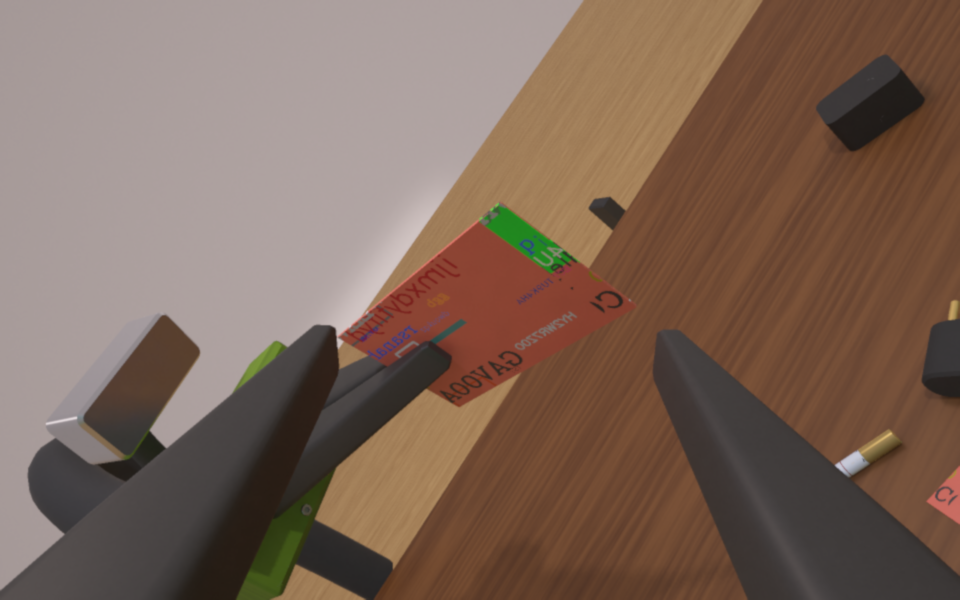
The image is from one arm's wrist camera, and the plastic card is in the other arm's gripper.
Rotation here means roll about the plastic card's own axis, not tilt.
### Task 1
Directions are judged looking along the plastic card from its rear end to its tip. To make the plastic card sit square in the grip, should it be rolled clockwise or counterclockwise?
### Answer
counterclockwise

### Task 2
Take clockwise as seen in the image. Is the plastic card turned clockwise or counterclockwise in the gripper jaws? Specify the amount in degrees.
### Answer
counterclockwise, 5.5 degrees

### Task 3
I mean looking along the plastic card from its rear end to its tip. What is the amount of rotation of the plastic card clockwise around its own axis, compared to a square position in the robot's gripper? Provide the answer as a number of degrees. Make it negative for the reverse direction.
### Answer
5.5

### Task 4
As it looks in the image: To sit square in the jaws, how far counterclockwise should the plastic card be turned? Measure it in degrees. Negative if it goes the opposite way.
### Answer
-5.5
